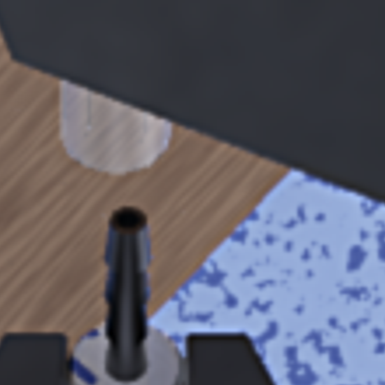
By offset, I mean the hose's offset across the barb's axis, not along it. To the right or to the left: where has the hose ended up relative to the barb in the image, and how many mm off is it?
To the left, 1.2 mm
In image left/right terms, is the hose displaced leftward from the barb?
Yes
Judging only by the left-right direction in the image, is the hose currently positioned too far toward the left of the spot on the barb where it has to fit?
Yes
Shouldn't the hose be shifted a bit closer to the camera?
No
